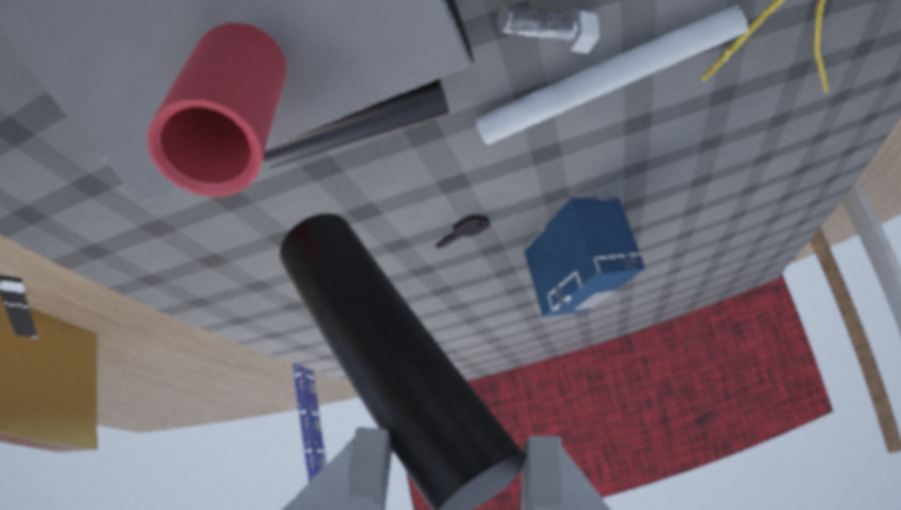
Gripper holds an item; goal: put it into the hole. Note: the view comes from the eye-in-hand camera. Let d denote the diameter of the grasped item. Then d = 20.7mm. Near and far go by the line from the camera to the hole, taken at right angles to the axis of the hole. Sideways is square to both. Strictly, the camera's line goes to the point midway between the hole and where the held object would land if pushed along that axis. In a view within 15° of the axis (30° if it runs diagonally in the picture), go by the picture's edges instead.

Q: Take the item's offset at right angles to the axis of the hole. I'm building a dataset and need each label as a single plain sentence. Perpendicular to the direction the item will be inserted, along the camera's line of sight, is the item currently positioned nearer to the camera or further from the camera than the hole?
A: It is positioned further from the camera.

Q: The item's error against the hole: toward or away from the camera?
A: Away

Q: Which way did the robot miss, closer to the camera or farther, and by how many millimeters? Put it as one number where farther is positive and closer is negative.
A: +13 mm

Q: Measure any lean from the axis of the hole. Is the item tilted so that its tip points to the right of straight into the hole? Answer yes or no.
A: no

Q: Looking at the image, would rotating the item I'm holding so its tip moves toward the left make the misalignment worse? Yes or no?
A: Yes

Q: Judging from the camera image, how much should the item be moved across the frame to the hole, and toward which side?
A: 34 mm toward the left

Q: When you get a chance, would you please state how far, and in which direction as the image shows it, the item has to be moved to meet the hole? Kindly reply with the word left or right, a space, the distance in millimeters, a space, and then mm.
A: left 34 mm

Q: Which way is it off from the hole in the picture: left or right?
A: Right

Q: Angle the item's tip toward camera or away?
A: toward
